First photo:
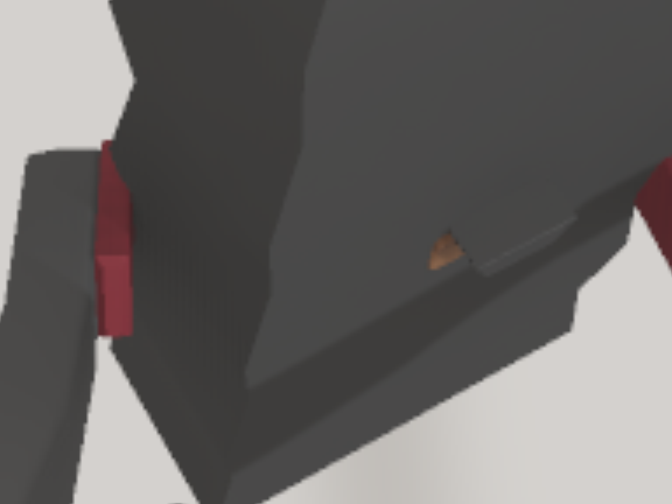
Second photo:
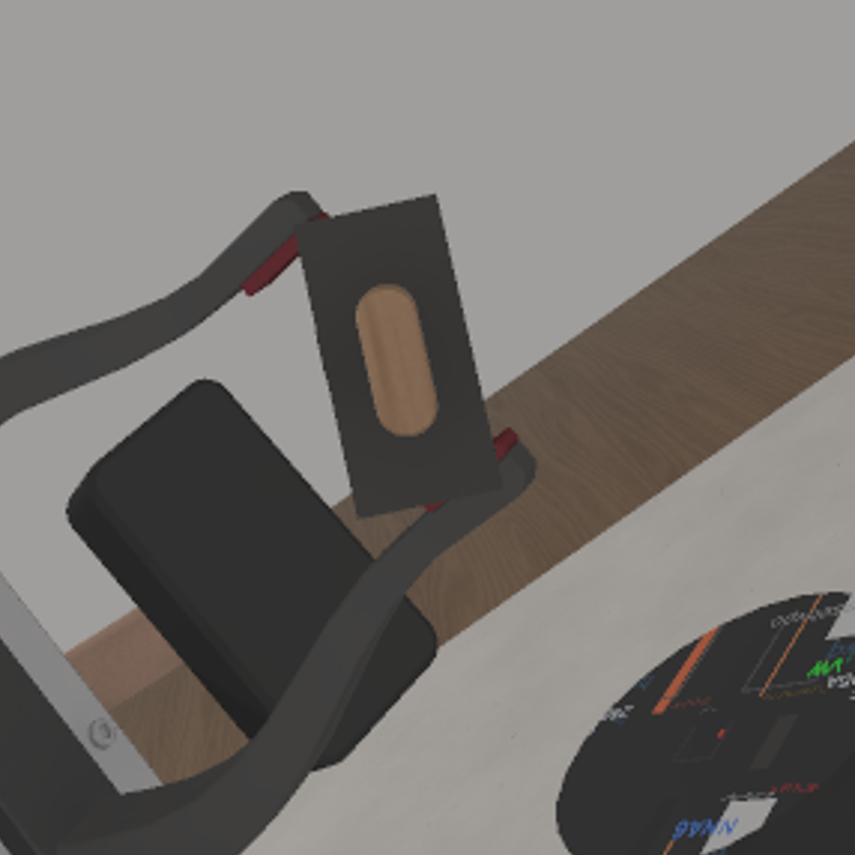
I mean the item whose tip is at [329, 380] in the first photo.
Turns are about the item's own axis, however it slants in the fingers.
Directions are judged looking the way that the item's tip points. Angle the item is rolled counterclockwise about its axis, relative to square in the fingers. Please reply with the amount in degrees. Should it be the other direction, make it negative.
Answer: +28

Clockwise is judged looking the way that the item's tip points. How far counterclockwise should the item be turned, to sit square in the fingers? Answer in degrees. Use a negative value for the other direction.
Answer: -28

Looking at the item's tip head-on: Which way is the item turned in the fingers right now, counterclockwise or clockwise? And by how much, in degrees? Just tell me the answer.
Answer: Clockwise, 28°
